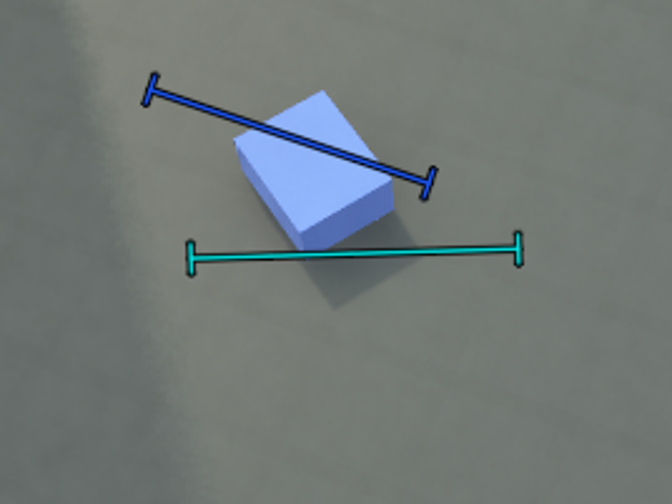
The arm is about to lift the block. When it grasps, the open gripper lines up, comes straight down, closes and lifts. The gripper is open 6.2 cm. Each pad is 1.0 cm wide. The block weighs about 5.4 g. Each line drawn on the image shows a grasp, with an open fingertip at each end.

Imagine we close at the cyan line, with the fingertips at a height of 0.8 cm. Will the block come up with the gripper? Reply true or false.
false
